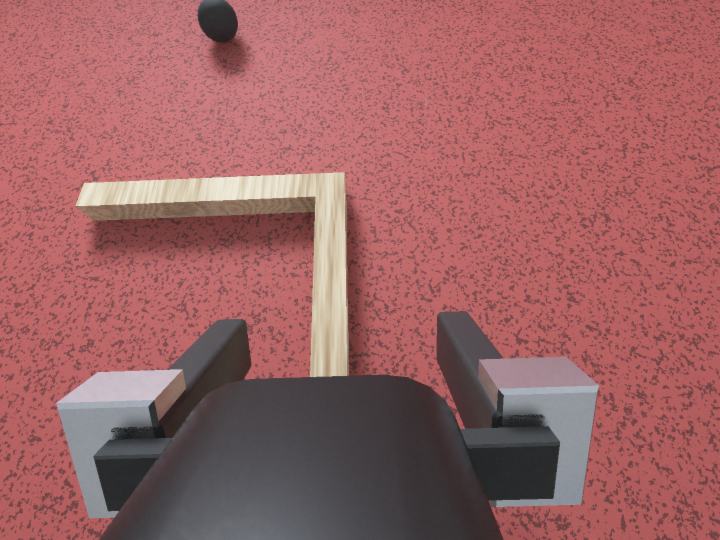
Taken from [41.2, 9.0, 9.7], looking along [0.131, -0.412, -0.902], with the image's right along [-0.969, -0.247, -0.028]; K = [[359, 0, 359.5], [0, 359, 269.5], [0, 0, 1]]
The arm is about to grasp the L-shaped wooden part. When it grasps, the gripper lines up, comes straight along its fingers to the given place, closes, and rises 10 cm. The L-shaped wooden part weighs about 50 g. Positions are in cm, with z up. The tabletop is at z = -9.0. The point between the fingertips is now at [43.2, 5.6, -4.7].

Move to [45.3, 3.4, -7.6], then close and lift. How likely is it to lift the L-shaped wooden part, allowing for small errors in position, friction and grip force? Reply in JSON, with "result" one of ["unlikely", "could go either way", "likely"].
{"result": "likely"}
